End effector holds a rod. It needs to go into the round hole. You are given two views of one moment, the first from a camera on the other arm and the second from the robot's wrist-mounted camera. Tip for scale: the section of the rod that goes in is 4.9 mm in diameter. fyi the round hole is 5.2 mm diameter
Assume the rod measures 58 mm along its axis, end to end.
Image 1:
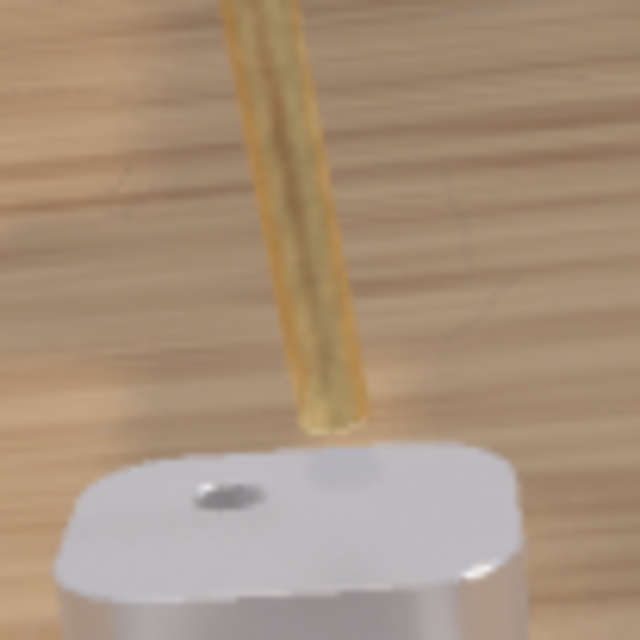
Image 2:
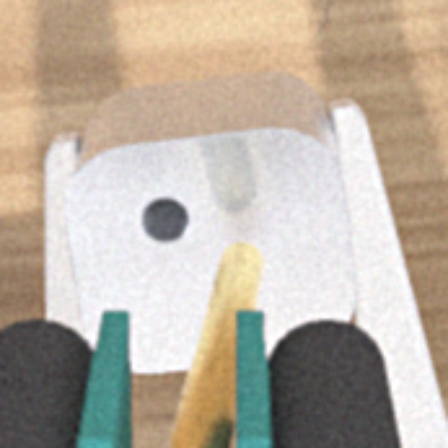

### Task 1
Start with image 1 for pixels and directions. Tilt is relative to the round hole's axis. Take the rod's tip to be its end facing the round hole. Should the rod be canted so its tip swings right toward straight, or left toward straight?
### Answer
Left
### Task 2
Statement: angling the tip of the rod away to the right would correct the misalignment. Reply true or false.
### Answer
false
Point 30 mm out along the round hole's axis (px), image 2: [151, 338]
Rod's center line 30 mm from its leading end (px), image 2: [211, 397]
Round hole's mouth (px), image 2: [165, 220]
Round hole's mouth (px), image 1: [229, 496]
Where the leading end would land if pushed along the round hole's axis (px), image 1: [343, 507]
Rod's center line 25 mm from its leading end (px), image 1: [268, 55]
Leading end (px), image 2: [242, 262]
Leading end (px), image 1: [336, 422]
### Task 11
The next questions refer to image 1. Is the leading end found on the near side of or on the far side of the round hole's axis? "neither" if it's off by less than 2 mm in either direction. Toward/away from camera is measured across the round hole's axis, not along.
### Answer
Near side
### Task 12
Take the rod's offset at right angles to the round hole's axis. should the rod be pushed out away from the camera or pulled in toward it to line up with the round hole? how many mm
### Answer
pushed out away from the camera, 4 mm
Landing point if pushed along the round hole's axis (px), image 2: [241, 241]
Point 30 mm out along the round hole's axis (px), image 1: [187, 67]
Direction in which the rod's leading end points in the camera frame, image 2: [0.10, -0.23, 0.97]
